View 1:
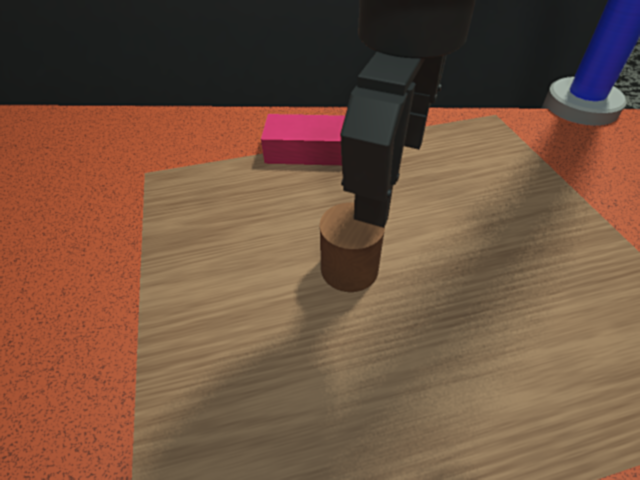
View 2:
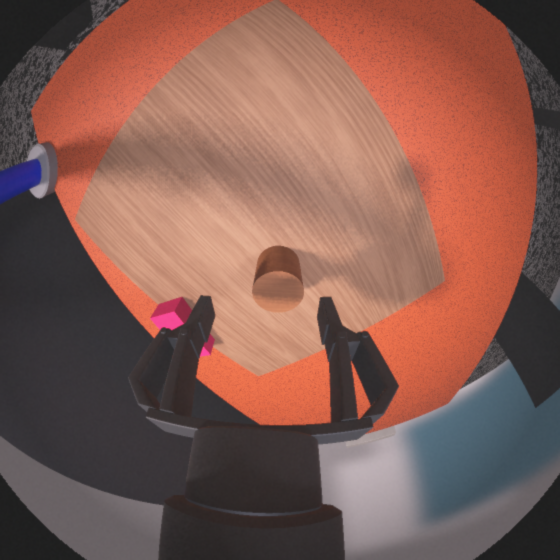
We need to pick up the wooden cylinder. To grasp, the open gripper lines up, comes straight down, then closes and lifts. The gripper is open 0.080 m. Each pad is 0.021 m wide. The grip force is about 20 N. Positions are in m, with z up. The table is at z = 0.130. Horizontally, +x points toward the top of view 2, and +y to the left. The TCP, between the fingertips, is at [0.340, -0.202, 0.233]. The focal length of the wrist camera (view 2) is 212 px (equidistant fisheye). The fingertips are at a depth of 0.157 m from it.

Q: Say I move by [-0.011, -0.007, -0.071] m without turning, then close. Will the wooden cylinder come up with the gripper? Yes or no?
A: Yes

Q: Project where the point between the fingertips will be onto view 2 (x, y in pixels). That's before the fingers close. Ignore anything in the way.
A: [275, 269]

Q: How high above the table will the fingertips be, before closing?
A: 0.032 m

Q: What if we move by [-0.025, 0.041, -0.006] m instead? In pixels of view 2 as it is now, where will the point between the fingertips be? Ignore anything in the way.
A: [219, 323]

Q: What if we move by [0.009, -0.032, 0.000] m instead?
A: [308, 297]

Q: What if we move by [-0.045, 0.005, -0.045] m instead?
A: [264, 310]
